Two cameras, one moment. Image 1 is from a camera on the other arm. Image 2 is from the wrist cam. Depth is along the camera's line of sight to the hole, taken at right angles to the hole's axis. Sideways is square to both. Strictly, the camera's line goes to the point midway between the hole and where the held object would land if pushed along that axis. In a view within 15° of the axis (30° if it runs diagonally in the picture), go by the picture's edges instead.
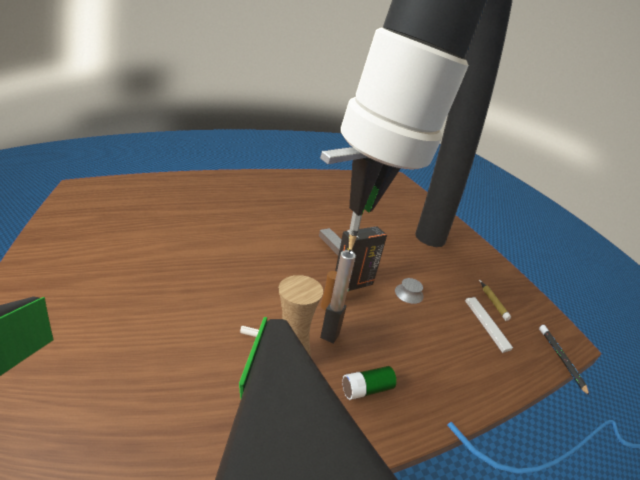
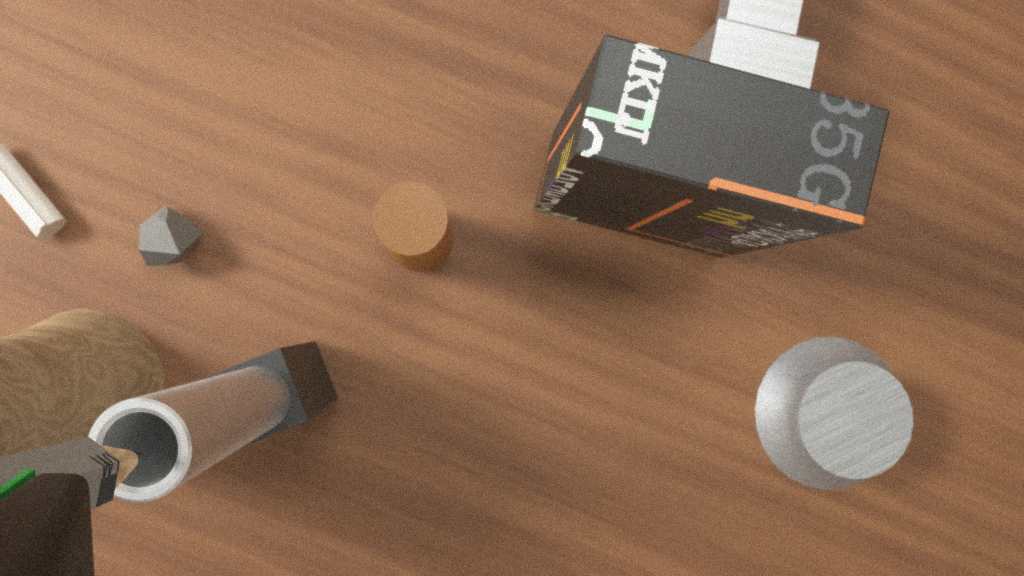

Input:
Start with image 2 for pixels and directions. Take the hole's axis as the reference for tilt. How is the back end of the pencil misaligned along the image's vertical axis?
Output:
Tilted up
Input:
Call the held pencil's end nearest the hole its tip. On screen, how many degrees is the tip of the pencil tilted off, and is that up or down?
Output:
1.9°, down
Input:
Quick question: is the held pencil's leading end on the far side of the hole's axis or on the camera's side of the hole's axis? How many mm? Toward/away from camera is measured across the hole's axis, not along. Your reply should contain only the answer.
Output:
Camera's side, 0.3 mm
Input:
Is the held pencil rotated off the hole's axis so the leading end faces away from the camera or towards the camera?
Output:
Away
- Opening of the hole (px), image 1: (348, 254)
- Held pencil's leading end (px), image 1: (349, 253)
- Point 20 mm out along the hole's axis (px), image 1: (352, 236)
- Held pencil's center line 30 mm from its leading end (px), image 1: (355, 225)
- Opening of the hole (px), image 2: (138, 450)
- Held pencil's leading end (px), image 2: (140, 456)
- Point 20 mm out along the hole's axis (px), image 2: (73, 478)
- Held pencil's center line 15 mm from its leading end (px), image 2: (101, 469)
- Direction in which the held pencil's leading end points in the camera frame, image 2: [-0.11, 0.09, 0.99]
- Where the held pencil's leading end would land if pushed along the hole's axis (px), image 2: (142, 454)
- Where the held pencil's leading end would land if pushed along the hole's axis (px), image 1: (349, 254)
